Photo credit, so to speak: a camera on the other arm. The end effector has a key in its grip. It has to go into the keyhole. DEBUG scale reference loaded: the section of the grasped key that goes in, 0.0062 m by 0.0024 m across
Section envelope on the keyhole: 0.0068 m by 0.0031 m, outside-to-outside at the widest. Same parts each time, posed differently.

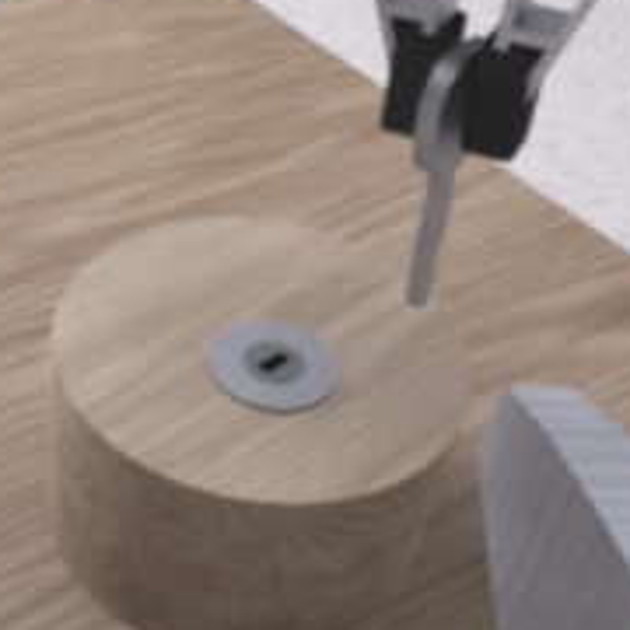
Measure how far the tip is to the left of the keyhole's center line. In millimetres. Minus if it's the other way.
-23
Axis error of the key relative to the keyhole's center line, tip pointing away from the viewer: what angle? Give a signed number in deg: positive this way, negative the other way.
-2
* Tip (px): [417, 303]

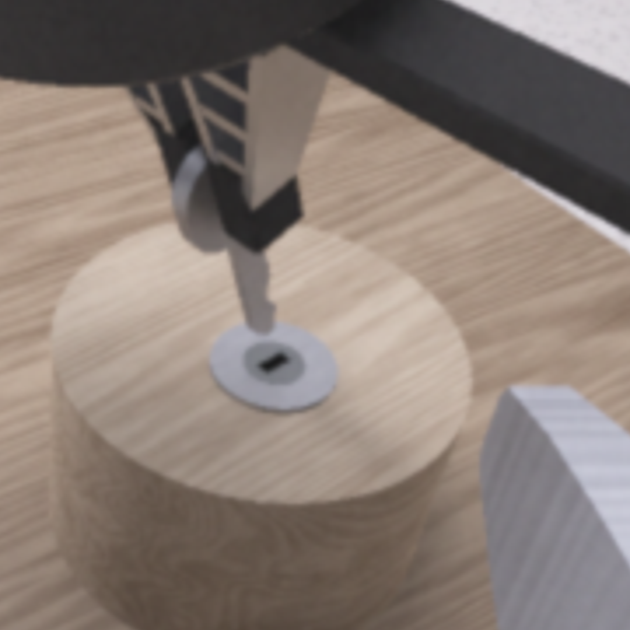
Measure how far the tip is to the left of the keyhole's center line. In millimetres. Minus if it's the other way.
3
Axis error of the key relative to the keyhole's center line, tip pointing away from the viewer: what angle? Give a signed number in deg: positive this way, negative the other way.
17
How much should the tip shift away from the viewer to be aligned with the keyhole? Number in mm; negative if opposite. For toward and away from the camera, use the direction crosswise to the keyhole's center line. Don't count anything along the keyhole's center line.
4
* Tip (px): [265, 328]

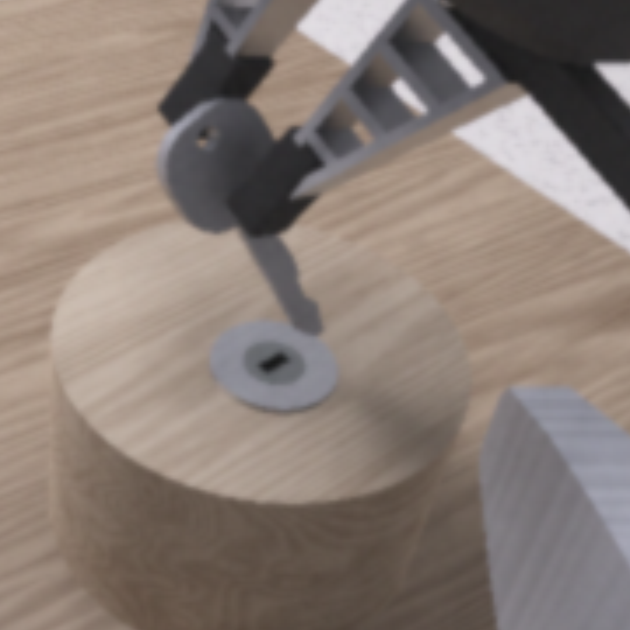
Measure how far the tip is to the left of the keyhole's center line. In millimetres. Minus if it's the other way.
-7
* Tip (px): [316, 331]
